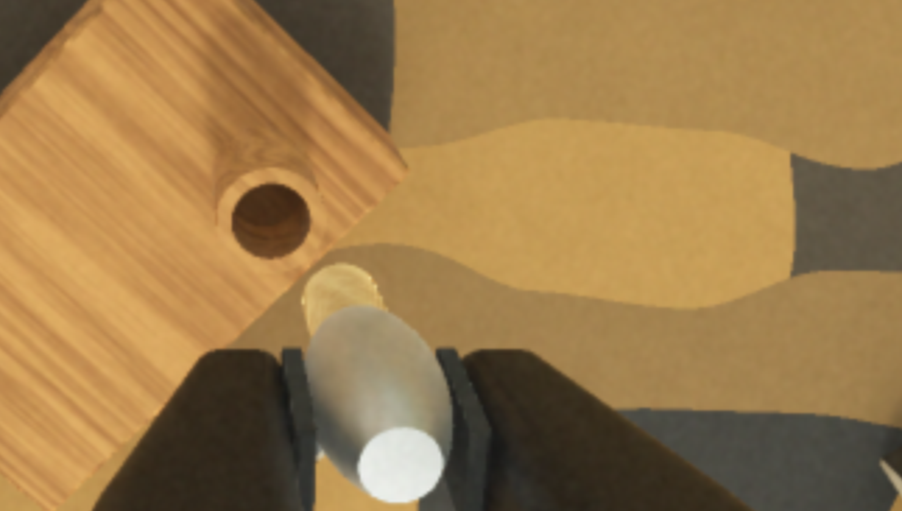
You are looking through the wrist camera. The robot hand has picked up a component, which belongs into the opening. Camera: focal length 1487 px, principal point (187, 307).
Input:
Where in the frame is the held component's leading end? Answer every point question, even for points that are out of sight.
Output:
(338, 294)
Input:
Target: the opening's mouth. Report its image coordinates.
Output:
(271, 221)
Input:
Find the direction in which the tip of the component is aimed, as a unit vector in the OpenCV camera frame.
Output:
[-0.03, -0.36, 0.93]
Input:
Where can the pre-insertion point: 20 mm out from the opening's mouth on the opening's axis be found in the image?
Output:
(287, 300)
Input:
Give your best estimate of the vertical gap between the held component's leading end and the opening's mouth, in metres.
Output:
0.0118
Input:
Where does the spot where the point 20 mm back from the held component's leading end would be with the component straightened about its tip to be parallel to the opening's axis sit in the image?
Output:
(367, 394)
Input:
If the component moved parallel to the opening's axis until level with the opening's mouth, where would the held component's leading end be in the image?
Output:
(324, 249)
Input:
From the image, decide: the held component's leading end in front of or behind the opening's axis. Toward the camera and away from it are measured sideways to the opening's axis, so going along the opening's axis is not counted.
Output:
behind
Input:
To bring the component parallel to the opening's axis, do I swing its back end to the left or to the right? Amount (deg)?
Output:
1.3 degrees left
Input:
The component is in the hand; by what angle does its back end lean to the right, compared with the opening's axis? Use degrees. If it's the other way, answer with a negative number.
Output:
+1.3
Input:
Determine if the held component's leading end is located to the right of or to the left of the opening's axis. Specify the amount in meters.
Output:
0.0041 m right
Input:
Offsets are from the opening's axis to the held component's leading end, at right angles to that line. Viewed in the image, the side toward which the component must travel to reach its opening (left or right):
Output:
Left
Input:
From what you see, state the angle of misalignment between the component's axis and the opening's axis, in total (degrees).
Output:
1.3
